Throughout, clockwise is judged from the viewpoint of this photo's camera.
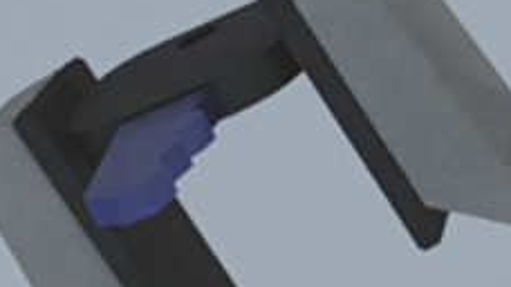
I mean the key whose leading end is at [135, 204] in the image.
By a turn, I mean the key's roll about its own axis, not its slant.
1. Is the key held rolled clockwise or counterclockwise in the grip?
Clockwise
